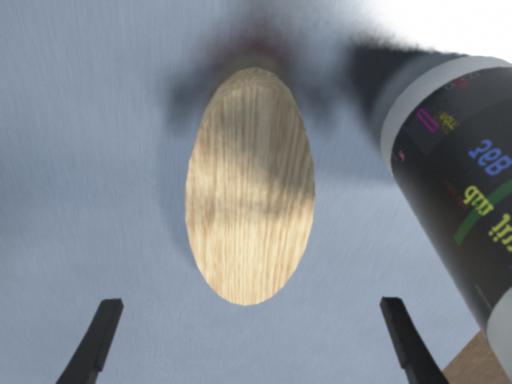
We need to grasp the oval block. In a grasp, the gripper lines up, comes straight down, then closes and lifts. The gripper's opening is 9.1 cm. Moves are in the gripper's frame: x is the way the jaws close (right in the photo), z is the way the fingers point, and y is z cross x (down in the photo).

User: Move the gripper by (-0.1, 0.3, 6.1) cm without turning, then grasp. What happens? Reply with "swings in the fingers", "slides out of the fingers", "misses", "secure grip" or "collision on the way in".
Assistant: secure grip

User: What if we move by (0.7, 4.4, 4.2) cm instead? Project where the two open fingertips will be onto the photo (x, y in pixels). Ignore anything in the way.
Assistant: (178, 283) and (350, 282)

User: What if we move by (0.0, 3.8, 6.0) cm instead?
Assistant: (170, 251) and (333, 251)

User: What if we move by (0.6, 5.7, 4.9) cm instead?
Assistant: (181, 289) and (342, 288)

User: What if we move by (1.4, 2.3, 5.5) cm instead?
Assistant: (192, 239) and (366, 238)

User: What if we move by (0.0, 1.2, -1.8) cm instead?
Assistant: (115, 371) and (388, 368)
